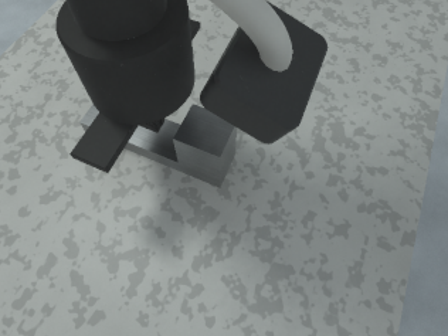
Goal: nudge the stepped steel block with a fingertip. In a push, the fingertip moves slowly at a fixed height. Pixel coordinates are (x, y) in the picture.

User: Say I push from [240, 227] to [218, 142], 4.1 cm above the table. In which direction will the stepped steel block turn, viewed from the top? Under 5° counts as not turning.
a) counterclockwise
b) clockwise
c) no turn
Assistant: a

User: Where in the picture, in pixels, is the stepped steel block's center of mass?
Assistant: [174, 140]
